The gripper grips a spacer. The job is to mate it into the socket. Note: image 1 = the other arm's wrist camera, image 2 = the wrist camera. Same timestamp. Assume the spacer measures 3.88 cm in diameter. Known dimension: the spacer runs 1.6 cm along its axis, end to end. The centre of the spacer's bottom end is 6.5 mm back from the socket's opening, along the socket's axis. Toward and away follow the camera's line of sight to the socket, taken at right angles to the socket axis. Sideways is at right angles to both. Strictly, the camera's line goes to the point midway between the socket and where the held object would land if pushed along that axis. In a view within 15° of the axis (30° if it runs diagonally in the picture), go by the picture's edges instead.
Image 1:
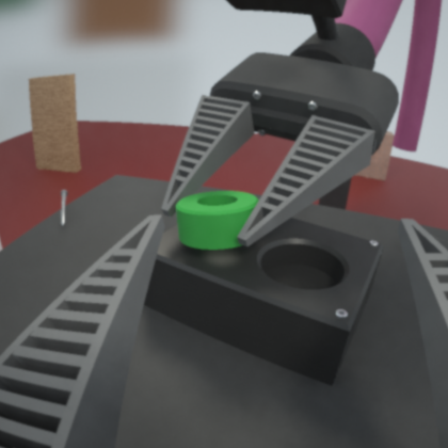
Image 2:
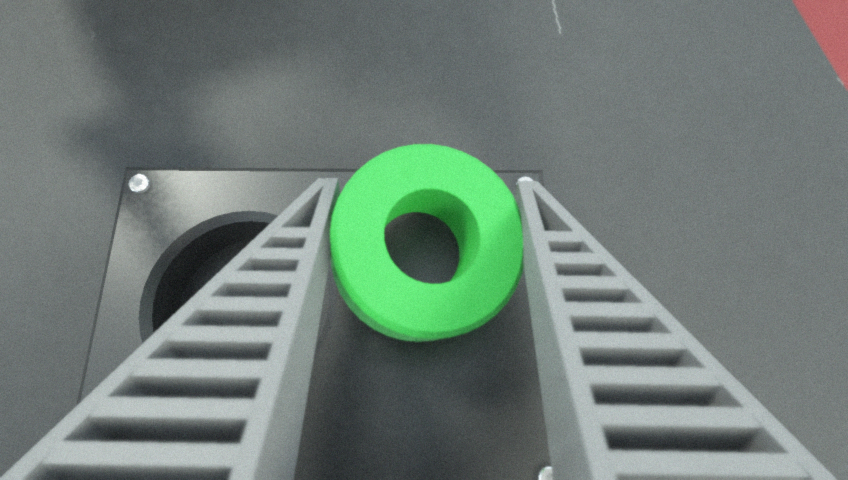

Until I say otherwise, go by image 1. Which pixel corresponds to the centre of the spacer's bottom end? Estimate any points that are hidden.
(219, 233)
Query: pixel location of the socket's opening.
(303, 261)
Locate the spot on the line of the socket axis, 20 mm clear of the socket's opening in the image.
(309, 223)
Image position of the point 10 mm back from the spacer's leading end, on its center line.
(218, 213)
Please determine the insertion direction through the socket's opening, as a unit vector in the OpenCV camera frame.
[-0.10, 0.85, 0.51]
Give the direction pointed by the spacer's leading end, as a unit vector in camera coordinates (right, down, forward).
[0.00, 0.92, 0.39]
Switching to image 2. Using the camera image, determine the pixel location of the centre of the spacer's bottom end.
(418, 252)
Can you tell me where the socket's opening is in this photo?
(238, 301)
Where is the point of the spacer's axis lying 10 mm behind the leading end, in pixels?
(426, 242)
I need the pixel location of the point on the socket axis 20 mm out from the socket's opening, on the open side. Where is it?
(205, 280)
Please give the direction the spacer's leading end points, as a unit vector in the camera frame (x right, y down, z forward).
[-0.18, 0.25, 0.95]
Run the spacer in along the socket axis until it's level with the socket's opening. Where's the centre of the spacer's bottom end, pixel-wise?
(417, 260)
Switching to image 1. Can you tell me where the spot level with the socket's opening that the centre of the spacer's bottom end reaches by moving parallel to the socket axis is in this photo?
(218, 245)
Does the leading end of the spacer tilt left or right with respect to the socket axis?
Right
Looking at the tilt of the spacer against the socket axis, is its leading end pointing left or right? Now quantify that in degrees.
6 degrees right
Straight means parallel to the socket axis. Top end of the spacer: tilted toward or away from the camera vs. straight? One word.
away
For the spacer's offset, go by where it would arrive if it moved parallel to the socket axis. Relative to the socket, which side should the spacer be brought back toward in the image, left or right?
Right
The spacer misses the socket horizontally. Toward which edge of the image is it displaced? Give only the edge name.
left
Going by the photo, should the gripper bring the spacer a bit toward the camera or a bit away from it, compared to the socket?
A bit toward the camera, 7.9 mm.
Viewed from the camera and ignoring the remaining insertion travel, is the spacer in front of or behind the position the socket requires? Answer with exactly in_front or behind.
behind
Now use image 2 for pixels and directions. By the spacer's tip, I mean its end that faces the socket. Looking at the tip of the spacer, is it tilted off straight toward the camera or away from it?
Away
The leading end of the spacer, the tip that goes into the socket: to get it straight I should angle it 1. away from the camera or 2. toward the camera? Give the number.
2
